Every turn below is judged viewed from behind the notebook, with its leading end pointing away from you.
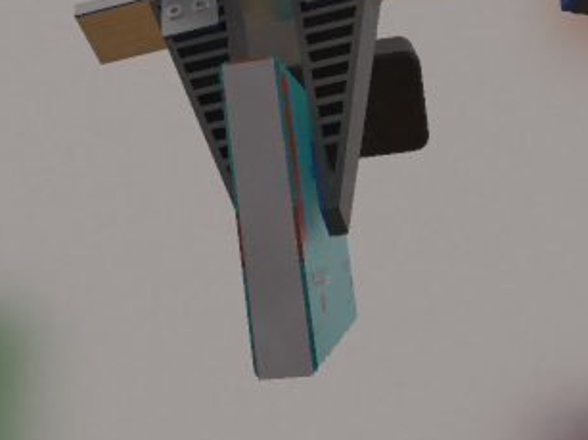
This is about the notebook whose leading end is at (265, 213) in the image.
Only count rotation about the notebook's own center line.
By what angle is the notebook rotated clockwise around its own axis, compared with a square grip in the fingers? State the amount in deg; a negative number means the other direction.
-5
